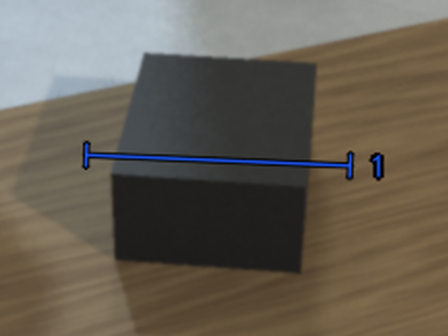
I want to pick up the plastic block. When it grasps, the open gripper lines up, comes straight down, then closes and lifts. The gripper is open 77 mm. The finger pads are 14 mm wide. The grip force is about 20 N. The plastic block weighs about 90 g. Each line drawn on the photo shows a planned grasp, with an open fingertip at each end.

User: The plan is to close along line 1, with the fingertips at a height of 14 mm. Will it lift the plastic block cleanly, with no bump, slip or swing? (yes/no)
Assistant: yes
